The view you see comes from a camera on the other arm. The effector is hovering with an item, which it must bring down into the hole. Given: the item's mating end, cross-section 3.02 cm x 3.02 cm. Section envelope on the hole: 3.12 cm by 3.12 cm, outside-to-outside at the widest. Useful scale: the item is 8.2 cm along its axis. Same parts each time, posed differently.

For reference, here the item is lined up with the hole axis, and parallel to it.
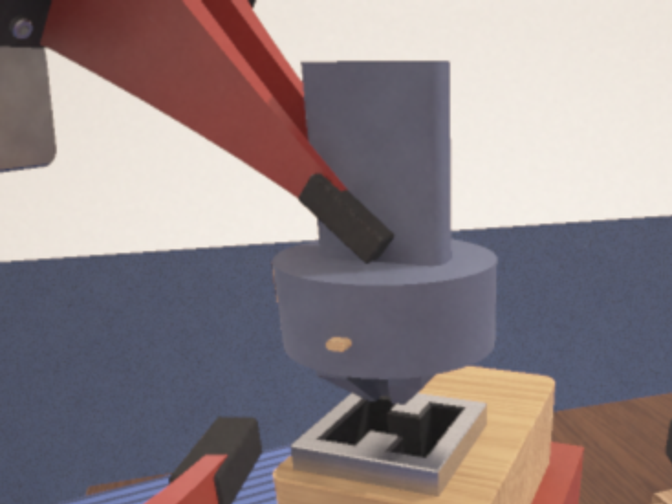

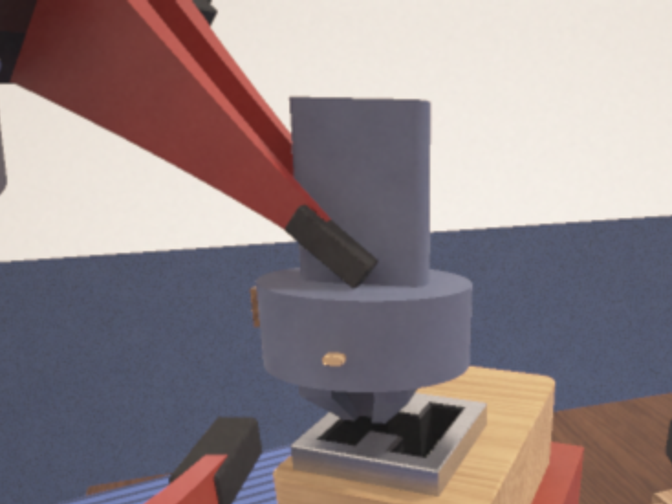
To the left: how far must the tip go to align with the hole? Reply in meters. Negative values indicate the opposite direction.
-0.0071
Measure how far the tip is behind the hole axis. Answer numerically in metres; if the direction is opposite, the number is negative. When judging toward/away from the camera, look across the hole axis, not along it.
0.0034
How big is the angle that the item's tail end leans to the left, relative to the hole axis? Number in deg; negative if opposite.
-2
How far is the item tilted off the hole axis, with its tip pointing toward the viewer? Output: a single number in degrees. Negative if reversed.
5

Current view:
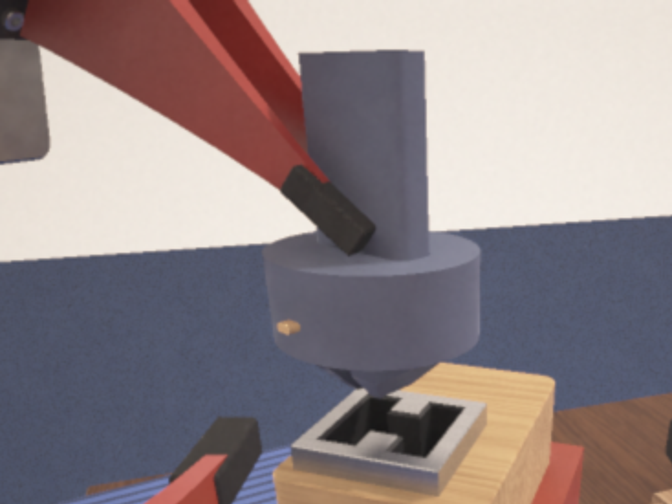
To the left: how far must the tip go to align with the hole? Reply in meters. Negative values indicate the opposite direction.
-0.0034
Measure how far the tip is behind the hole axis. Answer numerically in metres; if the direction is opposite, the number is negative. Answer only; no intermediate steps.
0.0017
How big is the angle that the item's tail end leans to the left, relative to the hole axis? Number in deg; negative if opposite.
0
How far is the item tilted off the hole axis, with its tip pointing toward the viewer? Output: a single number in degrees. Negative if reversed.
0

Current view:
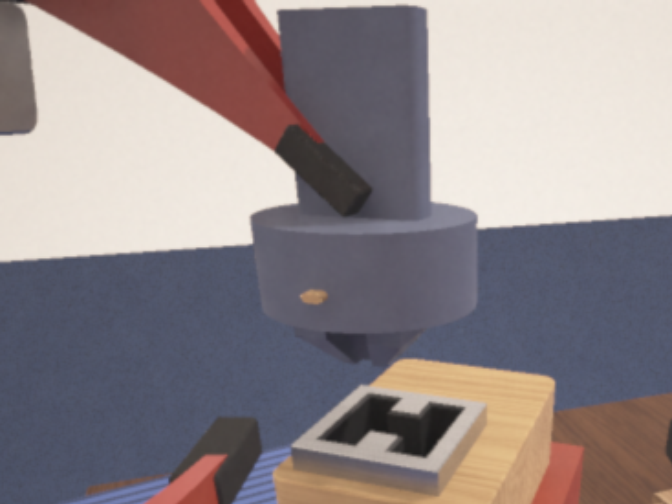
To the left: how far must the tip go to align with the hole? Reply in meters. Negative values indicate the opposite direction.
-0.0047
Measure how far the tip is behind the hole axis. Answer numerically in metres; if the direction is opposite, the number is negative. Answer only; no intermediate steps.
0.0029
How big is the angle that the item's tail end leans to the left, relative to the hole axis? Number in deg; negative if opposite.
0
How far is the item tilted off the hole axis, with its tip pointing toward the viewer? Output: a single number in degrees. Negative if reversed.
1

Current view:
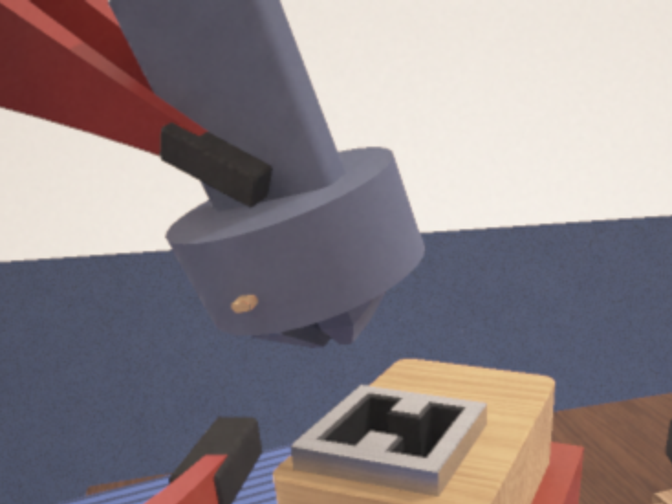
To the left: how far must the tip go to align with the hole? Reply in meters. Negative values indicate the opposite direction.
-0.0127
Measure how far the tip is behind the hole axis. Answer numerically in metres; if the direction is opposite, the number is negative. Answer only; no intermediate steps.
-0.0007
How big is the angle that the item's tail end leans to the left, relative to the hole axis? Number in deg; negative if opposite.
17
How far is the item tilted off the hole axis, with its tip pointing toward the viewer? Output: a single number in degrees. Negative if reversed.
-6

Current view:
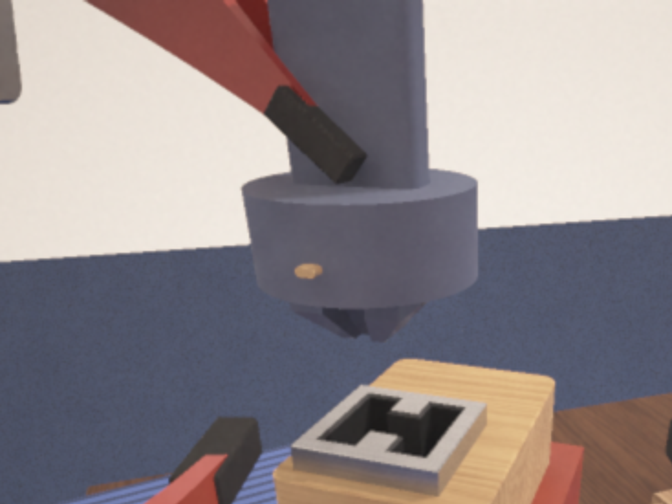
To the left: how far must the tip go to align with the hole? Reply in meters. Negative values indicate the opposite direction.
-0.0044
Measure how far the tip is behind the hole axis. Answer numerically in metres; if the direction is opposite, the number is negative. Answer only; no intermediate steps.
0.0016
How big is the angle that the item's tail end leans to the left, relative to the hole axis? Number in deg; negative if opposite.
1
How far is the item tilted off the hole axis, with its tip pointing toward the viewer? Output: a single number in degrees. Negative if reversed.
-2

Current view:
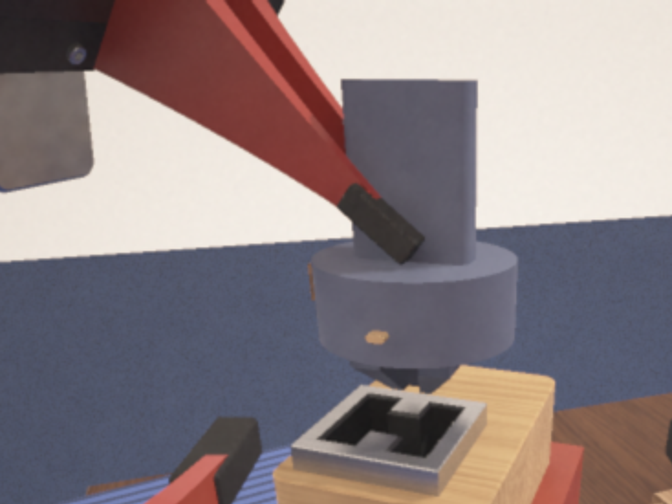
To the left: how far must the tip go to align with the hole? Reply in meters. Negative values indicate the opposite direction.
0.0078
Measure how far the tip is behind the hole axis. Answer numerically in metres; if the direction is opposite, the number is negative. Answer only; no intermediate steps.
0.0144
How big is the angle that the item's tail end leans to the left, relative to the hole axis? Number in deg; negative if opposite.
0
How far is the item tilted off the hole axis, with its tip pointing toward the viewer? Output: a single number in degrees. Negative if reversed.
0

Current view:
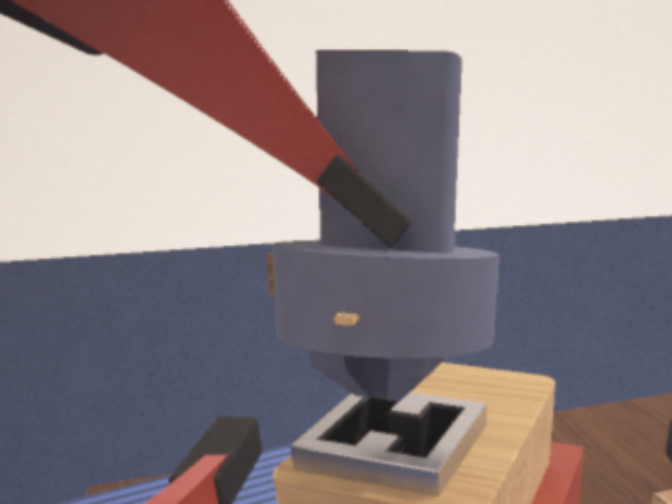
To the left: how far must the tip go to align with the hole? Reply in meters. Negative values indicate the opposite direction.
-0.0021
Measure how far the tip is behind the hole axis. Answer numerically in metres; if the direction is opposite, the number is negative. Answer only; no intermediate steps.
-0.0049
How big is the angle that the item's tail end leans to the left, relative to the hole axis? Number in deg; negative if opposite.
-4
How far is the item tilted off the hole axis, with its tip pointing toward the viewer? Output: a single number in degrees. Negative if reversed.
8
